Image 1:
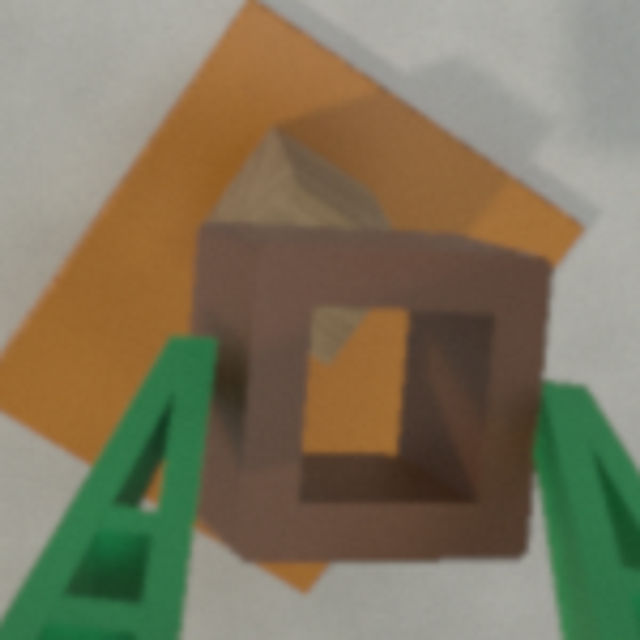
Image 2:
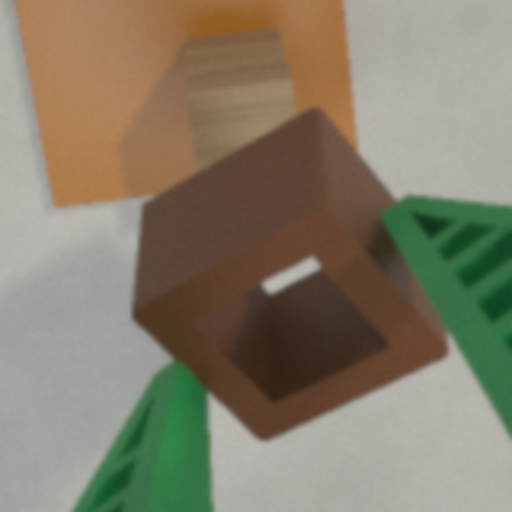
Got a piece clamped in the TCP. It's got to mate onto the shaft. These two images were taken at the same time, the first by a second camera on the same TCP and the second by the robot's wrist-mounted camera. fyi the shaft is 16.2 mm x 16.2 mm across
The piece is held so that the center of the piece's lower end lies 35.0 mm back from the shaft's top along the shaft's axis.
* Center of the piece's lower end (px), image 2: [287, 225]
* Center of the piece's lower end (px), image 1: [322, 367]
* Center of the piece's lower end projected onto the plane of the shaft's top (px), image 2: [270, 133]
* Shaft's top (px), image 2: [245, 136]
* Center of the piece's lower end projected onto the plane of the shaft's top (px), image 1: [286, 258]

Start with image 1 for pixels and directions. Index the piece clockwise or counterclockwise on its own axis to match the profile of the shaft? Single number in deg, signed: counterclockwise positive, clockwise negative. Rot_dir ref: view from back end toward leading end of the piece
-29

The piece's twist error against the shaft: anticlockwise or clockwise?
The twist error is anticlockwise.
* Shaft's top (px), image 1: [313, 276]
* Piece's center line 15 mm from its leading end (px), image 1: [378, 396]

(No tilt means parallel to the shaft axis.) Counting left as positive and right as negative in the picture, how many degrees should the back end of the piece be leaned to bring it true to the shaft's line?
15°

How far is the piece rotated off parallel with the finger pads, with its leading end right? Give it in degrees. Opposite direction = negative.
-17

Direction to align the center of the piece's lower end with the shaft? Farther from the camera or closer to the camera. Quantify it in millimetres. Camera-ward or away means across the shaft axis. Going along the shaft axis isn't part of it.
Farther, 3.2 mm

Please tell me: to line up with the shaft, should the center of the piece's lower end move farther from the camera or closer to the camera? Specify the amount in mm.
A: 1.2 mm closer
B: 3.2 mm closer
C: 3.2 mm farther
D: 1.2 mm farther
C
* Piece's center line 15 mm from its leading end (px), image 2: [290, 305]
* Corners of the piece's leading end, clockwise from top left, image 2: [136, 205], [317, 101], [435, 244], [260, 333]
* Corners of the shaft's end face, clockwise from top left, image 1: [297, 183], [409, 258], [328, 366], [217, 294]

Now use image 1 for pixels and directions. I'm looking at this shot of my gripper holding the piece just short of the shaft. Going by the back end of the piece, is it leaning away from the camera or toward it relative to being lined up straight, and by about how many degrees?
Toward the camera, 6°

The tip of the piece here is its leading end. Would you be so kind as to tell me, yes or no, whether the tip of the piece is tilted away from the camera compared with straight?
Yes
